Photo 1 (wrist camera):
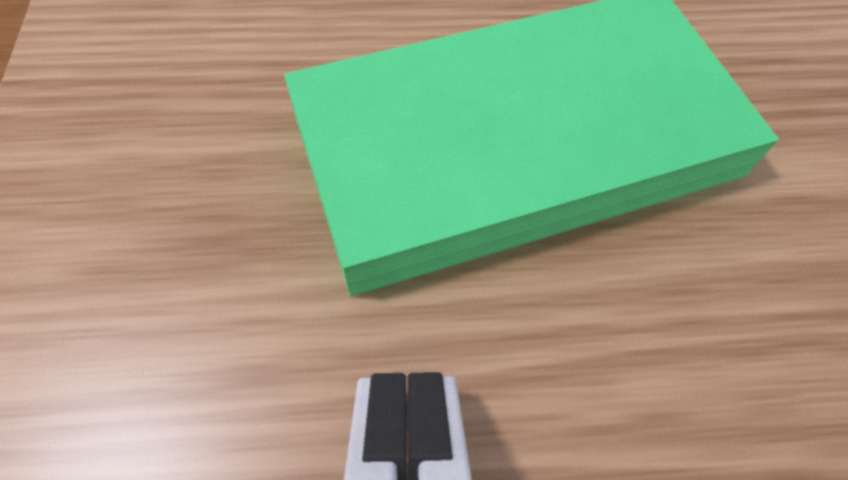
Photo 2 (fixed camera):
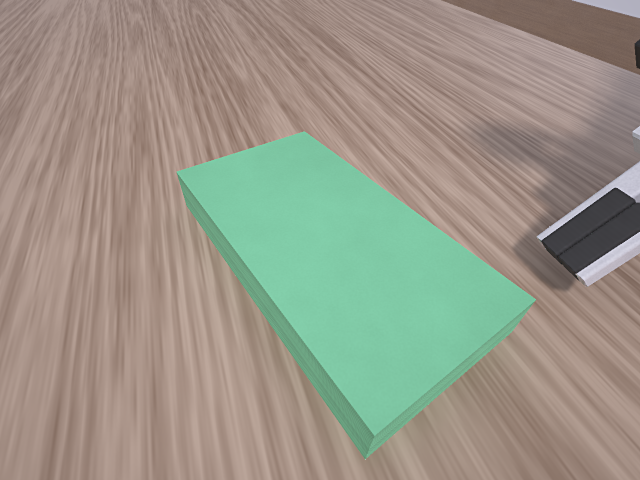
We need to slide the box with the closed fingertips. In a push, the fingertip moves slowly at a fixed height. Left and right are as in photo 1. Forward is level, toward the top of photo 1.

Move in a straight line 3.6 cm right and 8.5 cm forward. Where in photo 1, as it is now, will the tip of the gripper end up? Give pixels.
(513, 147)

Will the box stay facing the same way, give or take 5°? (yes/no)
no
